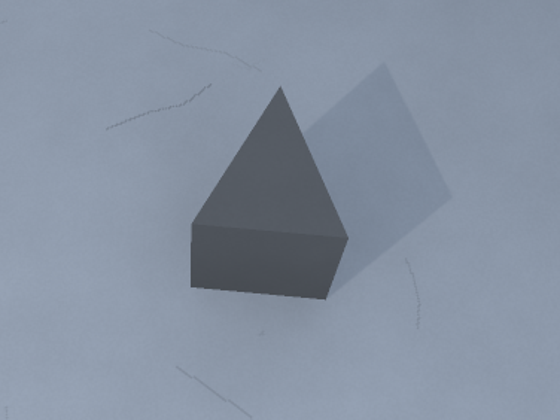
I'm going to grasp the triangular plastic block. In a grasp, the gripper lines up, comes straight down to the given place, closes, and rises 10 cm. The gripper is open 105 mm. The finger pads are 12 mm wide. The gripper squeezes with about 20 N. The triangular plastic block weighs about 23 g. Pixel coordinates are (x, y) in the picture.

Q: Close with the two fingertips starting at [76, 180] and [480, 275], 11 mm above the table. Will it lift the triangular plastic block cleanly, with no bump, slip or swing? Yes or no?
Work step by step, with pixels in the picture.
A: Way in: clear.
The fingers overlap it by 26 mm from their tips.
Width at the pads: 28 mm
Once gripped, the pads press on it about 25° from head-on.
Weight: about 23 g
Center of mass: [266, 217], 2 mm horizontally from the middle of where it's gripped
The pads can hold that.
Answer: Yes
